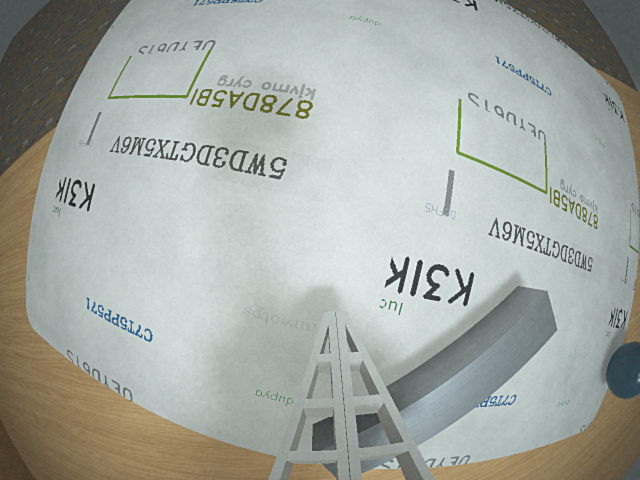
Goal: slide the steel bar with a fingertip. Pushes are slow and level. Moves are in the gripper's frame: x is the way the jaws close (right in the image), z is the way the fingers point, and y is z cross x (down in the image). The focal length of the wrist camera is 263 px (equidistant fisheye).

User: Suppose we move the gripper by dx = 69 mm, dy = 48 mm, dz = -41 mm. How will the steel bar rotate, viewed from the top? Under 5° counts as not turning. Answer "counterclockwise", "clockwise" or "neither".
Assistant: counterclockwise

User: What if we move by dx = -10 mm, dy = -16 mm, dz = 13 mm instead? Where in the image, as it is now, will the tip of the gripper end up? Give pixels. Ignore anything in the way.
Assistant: [310, 269]

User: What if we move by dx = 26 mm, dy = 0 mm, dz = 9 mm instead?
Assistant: [390, 297]

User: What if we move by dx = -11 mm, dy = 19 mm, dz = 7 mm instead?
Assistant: [312, 327]

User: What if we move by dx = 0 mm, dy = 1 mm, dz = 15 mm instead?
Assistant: [332, 292]
